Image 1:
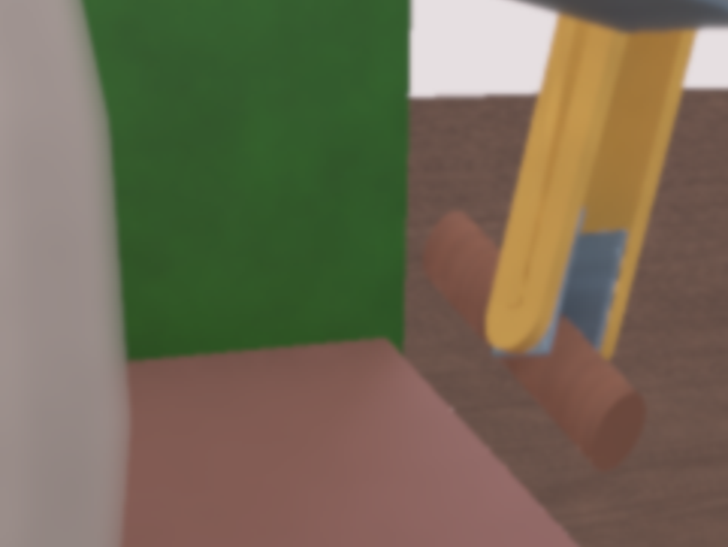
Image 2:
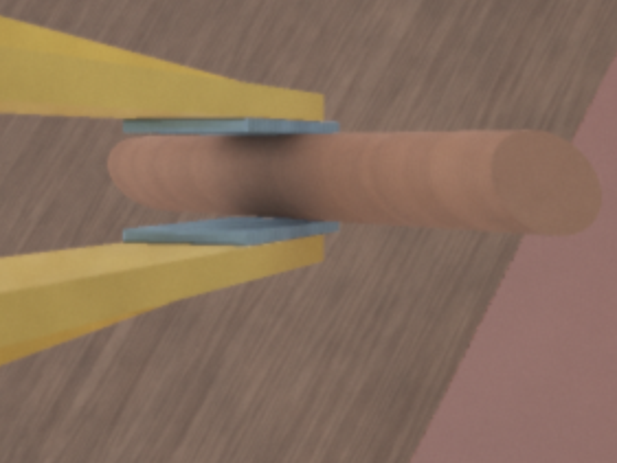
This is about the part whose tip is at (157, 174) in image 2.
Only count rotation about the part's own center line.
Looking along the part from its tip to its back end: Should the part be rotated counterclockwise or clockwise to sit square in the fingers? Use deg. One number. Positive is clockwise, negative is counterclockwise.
17
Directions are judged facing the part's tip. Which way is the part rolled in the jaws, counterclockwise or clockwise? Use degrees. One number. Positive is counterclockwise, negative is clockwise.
17
